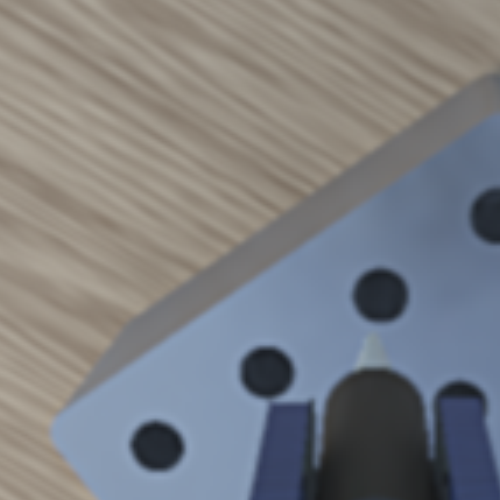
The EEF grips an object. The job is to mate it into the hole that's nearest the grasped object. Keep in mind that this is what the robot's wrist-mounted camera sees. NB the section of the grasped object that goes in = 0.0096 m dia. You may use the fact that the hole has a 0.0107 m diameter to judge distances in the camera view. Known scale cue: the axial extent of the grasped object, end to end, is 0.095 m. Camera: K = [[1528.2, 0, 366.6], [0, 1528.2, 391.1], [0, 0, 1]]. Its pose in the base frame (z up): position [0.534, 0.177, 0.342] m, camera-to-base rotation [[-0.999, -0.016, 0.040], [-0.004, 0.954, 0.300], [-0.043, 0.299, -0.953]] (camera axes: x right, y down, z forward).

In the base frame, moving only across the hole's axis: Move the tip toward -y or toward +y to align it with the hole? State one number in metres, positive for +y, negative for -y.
0.0005
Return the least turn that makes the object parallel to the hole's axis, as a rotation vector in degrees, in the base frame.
[-1, 3, 0]
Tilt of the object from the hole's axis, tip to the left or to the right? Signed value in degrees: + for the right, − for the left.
-3
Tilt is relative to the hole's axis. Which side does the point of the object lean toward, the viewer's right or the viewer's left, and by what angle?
The viewer's left, 3°
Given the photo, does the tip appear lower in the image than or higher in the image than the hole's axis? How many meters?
0.0005 m higher
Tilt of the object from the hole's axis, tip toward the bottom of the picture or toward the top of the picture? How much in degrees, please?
1 degree down
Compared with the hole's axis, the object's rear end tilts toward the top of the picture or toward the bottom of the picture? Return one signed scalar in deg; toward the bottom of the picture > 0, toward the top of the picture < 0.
-1
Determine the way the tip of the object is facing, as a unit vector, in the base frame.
[0.04, 0.02, -1.00]
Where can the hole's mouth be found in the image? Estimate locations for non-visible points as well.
[380, 296]
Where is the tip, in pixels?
[373, 338]
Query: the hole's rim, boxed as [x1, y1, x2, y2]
[351, 267, 409, 324]
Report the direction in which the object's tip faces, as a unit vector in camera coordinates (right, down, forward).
[0.00, -0.28, 0.96]
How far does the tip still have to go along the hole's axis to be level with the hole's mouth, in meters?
Can't tell exactly from nearly end-on: roughly 0.0100 to 0.0390 m. A look from the side would help.
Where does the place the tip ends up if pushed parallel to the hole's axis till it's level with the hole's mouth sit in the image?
[379, 293]
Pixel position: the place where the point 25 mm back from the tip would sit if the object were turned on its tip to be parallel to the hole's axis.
[366, 382]
